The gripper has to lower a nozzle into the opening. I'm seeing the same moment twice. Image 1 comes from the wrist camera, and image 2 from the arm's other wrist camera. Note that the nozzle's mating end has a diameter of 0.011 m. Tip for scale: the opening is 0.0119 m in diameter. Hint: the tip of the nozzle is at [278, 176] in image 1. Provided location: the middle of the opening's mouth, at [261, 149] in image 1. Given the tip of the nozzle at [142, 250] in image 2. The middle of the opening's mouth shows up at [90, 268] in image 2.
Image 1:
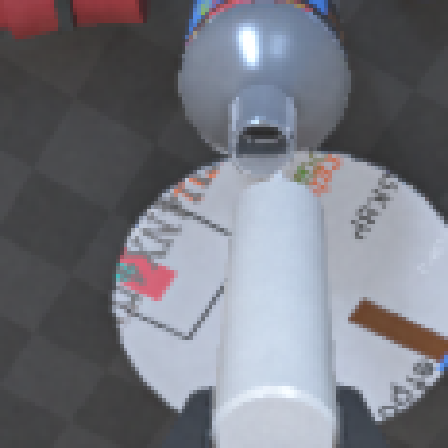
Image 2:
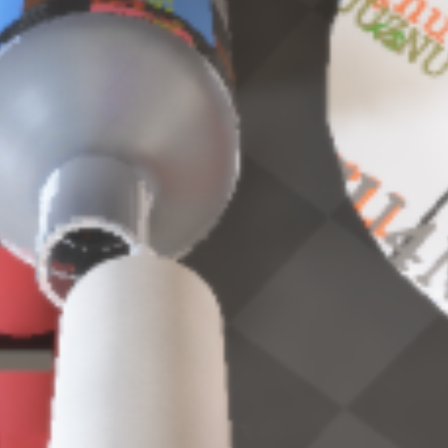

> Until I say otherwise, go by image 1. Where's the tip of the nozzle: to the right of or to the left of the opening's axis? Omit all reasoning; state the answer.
right

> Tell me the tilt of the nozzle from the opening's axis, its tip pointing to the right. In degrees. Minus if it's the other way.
0

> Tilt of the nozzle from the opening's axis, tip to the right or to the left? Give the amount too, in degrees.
0°

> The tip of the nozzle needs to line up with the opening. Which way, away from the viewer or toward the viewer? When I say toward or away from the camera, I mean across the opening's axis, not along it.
toward

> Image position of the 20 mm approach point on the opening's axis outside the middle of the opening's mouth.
[260, 192]

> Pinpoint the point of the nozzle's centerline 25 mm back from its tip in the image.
[277, 233]

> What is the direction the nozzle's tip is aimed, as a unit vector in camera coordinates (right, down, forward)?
[0.05, -0.34, 0.94]

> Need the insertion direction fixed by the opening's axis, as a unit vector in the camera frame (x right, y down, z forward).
[0.05, -0.34, 0.94]

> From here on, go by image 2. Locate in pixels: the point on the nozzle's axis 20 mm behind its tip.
[141, 327]

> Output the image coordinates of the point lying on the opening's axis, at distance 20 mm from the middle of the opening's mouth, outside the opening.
[85, 346]

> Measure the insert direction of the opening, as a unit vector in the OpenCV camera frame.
[0.05, -0.34, 0.94]

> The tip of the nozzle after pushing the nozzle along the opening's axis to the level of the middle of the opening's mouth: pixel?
[142, 249]

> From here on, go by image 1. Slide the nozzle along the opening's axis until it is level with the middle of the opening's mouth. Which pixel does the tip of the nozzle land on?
[278, 175]

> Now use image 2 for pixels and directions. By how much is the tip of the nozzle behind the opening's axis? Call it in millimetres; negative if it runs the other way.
-3.1

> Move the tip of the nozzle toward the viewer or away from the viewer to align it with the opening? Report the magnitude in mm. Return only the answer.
3.1 mm away
